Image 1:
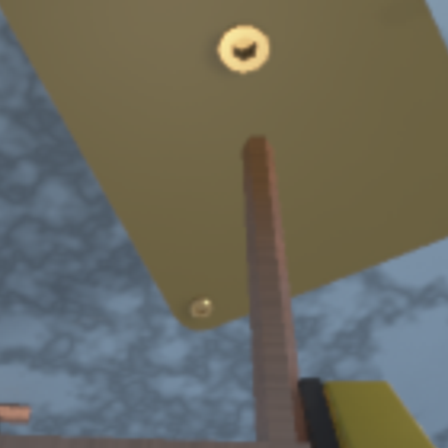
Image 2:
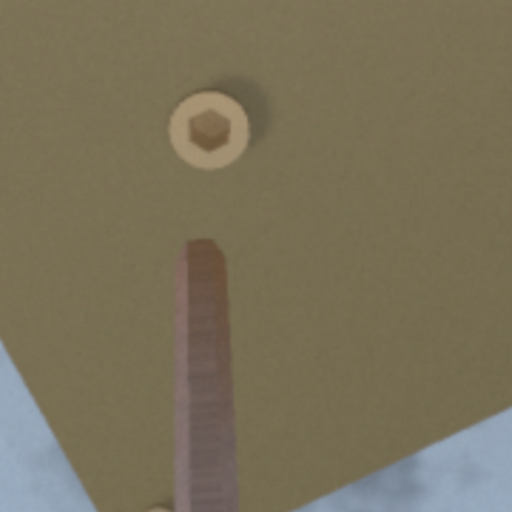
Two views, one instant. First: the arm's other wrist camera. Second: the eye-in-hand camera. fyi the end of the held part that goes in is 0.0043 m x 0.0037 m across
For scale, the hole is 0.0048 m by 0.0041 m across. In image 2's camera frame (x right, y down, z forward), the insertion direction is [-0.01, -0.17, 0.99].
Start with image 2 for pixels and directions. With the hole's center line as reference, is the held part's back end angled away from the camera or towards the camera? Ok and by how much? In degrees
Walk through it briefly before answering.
Tip at (200, 257)
30 mm back along its center line: (206, 464)
If it were straight, that would be at (178, 413)
The difference has a component of 49.0 px away from the camera
At about 13.52 px/mm, that's 49.0 / 13.52 = 3.6 mm
Its back end leans asin(3.6 / 30) = 7° that way, so its tip points towards the camera
So: 7° away
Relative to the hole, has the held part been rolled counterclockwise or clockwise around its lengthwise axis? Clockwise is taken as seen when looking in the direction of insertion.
clockwise
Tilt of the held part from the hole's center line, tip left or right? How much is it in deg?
5° left
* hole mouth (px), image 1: (244, 49)
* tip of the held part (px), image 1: (257, 148)
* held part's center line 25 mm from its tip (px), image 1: (263, 227)
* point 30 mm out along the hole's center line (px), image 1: (260, 136)
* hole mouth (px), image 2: (209, 130)
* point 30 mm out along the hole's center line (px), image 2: (193, 232)
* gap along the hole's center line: 34.5 mm
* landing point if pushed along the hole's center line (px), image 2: (218, 136)
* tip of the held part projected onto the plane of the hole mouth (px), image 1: (239, 45)
